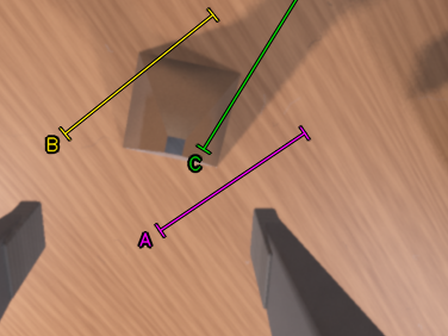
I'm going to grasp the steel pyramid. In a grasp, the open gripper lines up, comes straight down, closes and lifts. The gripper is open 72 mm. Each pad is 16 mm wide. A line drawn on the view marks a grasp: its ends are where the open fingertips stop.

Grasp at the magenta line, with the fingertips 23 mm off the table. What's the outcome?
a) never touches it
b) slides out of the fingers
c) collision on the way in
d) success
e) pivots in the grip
a
